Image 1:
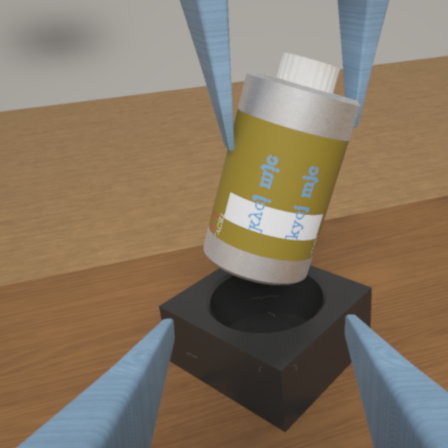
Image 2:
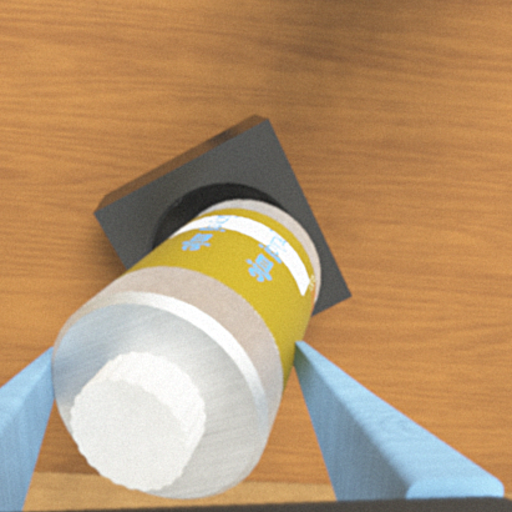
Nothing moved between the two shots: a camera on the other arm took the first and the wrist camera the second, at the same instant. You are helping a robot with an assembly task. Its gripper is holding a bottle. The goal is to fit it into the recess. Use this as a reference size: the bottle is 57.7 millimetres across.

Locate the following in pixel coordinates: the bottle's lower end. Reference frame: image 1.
(254, 262)
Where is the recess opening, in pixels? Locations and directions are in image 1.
(266, 294)
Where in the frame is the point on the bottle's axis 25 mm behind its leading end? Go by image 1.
(266, 219)
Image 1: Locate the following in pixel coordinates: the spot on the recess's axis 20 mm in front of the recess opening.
(264, 264)
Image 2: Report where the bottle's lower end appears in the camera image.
(247, 270)
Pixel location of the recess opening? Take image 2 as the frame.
(224, 260)
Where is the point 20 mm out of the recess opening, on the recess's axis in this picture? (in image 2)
(229, 275)
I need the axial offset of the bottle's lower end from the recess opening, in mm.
25.8 mm
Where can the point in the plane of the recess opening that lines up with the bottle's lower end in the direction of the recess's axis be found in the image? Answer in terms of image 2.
(239, 251)
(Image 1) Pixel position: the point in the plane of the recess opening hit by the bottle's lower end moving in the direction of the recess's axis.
(258, 301)
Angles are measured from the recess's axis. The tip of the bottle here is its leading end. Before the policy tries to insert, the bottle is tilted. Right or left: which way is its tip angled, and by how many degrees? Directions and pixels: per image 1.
Left, 19.4 degrees
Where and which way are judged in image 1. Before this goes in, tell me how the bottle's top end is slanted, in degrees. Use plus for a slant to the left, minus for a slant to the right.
-19.4°
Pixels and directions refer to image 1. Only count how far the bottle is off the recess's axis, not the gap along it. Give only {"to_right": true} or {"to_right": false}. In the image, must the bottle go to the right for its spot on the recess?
{"to_right": true}
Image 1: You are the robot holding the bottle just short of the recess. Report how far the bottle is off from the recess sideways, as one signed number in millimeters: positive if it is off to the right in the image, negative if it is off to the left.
-4.9 mm
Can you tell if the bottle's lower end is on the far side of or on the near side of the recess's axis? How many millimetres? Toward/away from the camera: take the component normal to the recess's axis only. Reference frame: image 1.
Near side, 6.1 mm
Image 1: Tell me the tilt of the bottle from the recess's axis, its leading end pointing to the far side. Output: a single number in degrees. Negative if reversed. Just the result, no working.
-9.8
